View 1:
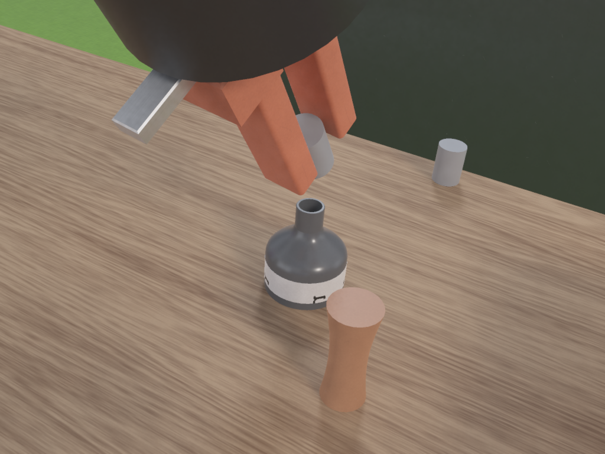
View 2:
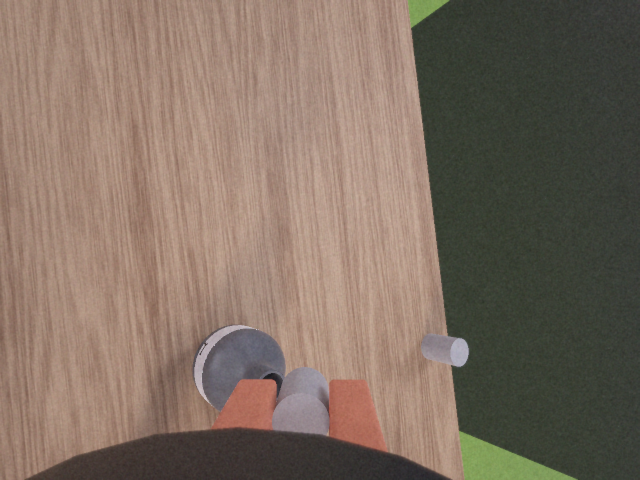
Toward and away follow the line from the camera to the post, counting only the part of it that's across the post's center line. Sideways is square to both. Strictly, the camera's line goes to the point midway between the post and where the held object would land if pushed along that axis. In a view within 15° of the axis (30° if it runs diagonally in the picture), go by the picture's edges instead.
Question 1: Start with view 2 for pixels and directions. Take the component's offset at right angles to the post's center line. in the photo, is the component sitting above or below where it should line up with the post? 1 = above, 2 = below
1

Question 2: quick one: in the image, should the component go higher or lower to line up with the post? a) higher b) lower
b

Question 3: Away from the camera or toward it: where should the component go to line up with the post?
Toward it

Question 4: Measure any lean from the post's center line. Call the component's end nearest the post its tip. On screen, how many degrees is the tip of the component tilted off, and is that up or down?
21°, up

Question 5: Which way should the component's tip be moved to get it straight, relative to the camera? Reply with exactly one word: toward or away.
toward

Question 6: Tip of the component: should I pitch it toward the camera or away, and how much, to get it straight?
Toward, 26°

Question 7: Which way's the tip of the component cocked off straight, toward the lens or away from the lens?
Away
